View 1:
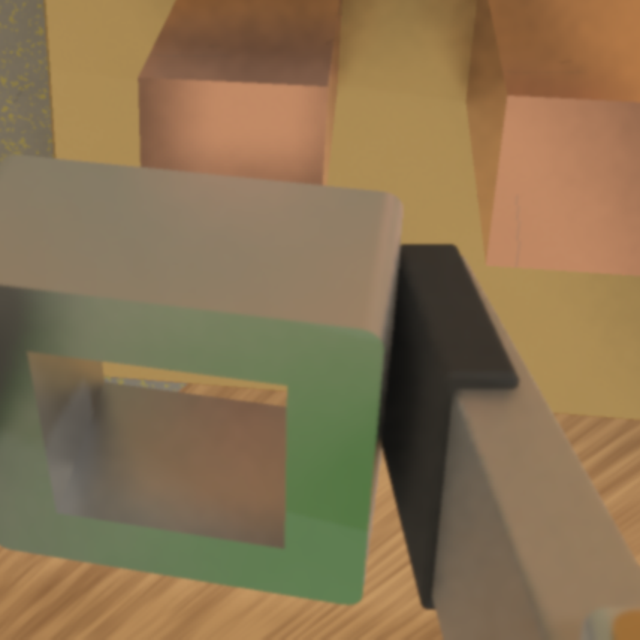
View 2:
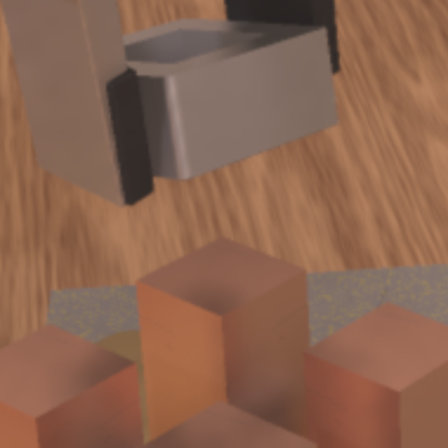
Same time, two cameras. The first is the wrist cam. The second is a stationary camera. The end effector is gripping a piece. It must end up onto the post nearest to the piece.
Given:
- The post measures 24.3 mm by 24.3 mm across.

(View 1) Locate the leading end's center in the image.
[202, 319]

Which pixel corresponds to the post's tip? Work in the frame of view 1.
[230, 168]

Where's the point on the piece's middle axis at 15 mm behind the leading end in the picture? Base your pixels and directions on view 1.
[173, 417]

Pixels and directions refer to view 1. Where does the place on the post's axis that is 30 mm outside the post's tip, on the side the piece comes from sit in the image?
[199, 285]

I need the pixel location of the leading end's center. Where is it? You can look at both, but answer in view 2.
[192, 143]

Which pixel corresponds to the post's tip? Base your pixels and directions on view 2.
[221, 275]

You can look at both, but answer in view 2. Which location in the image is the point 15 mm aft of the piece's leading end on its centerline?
[180, 70]

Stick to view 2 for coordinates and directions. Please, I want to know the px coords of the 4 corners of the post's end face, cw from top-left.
[135, 280], [222, 236], [306, 269], [221, 316]

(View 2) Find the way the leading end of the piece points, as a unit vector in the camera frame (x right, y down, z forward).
[0.10, 0.96, 0.26]

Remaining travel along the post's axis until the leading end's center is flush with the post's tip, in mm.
28.3 mm

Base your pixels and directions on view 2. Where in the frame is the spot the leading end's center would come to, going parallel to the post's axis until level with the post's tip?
[201, 267]

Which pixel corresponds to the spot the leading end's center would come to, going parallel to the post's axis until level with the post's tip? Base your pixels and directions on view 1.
[231, 206]

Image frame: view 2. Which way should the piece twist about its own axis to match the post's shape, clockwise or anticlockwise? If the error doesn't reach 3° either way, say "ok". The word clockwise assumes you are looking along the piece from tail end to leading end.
ok

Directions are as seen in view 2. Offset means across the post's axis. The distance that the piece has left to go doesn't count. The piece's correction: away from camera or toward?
Toward the camera.

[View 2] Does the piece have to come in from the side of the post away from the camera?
Yes

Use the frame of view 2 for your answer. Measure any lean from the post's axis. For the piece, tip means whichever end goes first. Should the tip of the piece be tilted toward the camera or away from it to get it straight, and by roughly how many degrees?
Away from the camera, 11.5°

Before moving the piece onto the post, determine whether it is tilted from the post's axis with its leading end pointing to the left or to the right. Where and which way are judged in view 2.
Right

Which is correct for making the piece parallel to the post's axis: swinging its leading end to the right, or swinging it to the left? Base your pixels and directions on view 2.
Left
